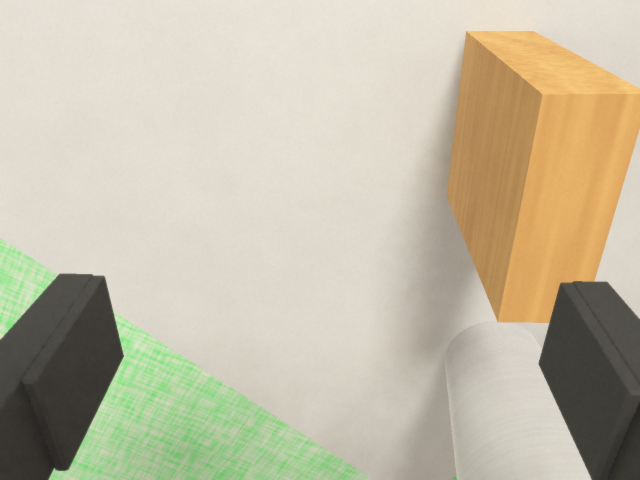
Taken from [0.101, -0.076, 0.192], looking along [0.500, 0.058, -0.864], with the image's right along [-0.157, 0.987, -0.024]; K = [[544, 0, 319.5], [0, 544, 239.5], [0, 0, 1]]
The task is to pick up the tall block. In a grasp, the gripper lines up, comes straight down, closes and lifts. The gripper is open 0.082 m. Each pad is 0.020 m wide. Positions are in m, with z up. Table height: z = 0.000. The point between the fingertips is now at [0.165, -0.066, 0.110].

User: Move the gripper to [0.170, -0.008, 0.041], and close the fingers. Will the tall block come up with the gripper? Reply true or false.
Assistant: true

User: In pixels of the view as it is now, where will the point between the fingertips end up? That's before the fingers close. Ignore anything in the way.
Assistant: [514, 217]

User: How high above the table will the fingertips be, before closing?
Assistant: 0.041 m
